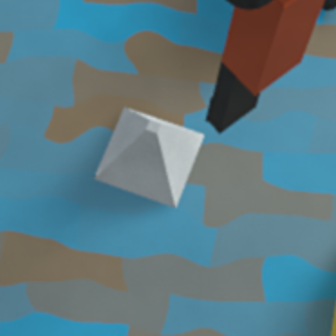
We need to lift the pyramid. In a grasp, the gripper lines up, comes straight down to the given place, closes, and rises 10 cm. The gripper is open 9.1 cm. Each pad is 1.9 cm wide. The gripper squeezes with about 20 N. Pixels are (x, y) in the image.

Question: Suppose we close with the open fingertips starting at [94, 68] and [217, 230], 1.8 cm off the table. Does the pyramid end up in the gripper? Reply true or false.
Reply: false
